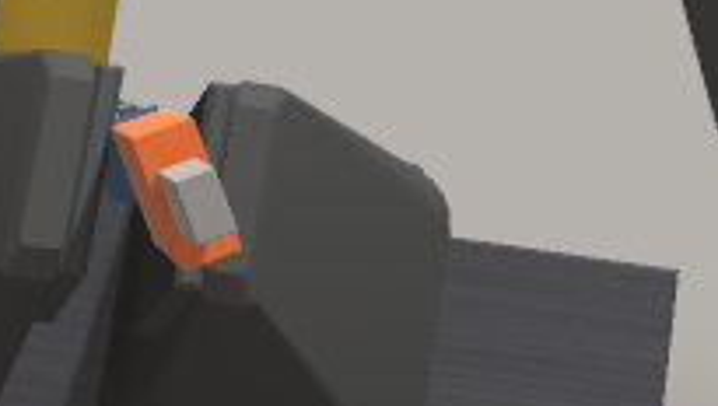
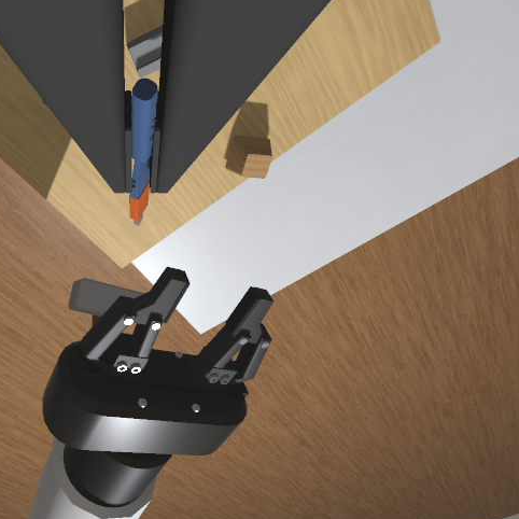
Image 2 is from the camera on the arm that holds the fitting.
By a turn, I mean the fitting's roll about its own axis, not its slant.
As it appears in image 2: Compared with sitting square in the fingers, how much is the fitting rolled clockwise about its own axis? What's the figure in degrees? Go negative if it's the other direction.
+30

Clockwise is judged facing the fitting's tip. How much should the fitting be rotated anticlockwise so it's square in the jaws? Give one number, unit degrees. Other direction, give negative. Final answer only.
-30

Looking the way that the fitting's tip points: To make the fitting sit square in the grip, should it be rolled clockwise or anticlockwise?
Anticlockwise

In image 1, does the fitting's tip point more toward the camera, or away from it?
Toward
